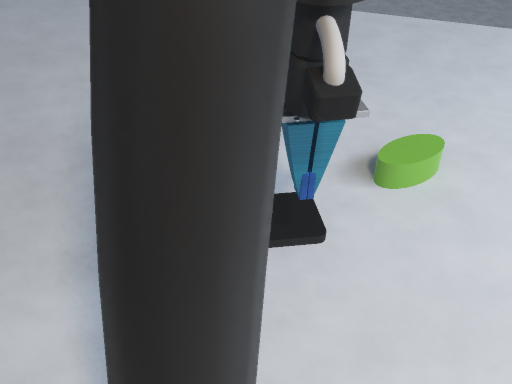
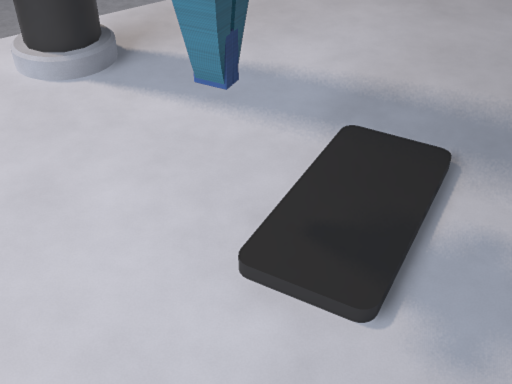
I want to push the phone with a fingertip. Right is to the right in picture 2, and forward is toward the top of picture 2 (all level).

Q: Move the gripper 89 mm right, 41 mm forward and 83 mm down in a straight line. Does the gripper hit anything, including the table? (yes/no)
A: yes
